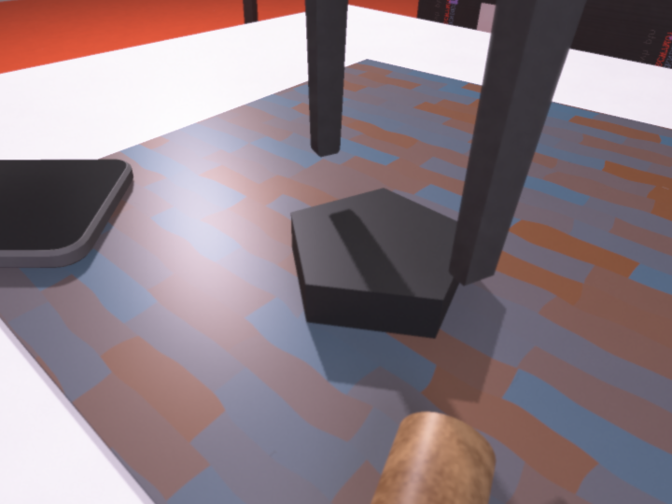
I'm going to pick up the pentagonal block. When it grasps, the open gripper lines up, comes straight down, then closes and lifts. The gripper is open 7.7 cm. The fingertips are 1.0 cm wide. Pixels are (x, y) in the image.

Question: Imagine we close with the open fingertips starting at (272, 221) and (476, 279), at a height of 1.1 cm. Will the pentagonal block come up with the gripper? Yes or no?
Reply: Yes
